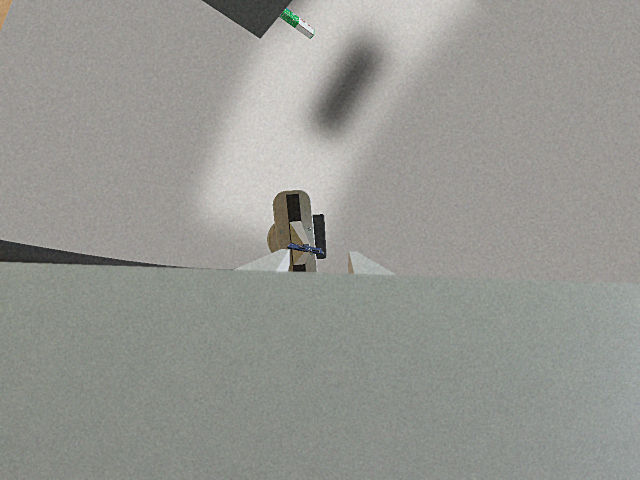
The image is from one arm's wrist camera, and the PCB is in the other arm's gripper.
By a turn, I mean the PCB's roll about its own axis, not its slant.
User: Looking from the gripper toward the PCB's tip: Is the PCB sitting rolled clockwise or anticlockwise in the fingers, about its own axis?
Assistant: Anticlockwise
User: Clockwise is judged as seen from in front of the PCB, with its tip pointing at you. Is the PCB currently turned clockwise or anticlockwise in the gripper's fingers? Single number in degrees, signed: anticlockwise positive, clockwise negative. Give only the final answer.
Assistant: -16
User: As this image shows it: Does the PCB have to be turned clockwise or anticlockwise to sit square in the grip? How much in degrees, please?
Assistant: Anticlockwise, 16 deg
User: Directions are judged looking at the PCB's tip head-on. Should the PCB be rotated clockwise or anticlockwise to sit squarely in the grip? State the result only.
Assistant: Anticlockwise
